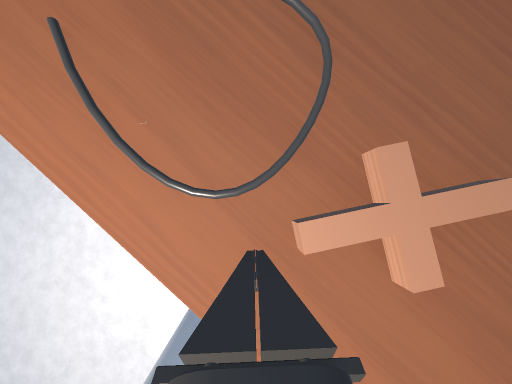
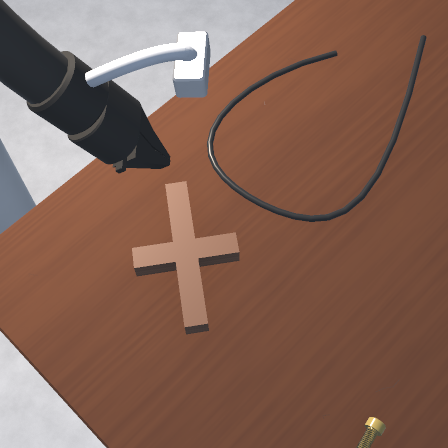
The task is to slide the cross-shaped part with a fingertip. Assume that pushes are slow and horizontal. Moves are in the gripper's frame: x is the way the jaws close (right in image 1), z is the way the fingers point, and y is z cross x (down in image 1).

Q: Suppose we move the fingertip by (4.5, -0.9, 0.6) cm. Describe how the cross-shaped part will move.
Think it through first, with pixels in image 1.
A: The push goes from (255, 255) to (317, 237).
In image 1, it goes mostly right.
The center of mass is at (399, 214).
The push's line passes through the center of mass.
Pushing right, through the center of mass, slides it with almost no turn.
Answer: It slides along with almost no turn.
